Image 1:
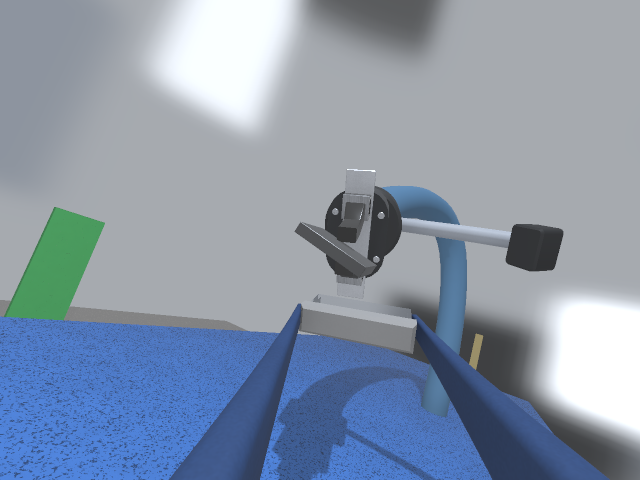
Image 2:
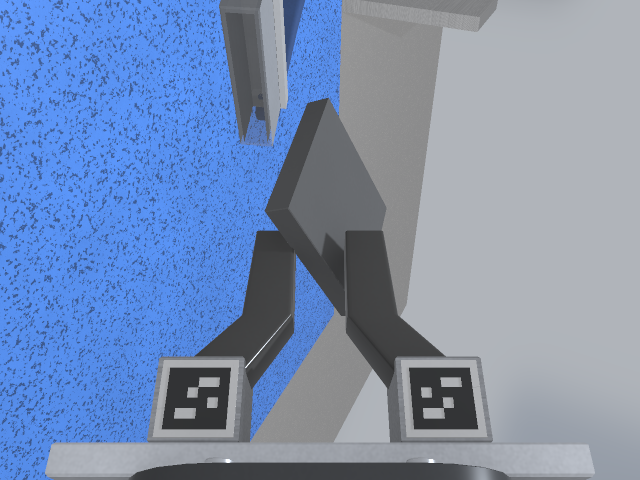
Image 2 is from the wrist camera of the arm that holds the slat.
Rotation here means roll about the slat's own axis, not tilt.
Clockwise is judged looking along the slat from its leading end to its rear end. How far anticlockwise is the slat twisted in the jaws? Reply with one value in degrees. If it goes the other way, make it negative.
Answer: -26
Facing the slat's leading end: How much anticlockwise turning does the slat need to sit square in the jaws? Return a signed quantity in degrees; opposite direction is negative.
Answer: 26
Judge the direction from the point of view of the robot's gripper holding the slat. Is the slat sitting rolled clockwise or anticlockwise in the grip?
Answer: anticlockwise
